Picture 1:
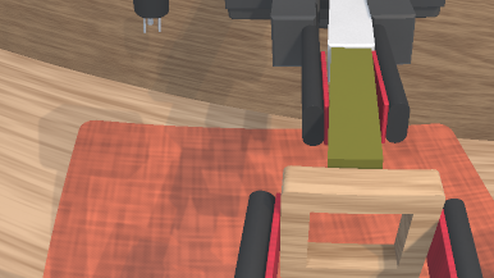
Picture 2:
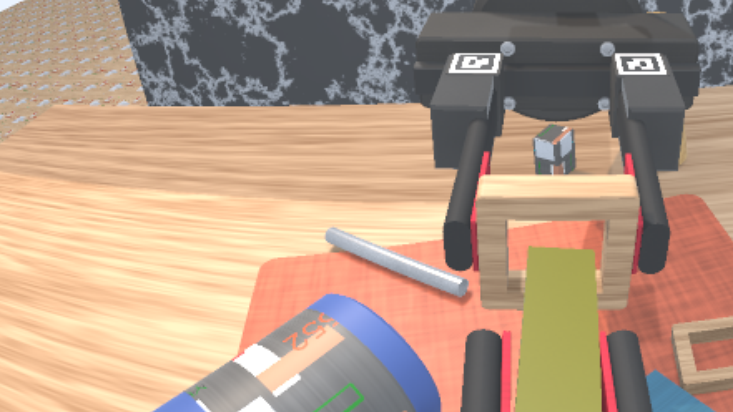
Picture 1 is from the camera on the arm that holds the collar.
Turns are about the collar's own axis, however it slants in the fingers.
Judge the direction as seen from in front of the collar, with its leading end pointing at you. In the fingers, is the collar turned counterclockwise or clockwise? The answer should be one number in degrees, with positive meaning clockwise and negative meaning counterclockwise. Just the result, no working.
0
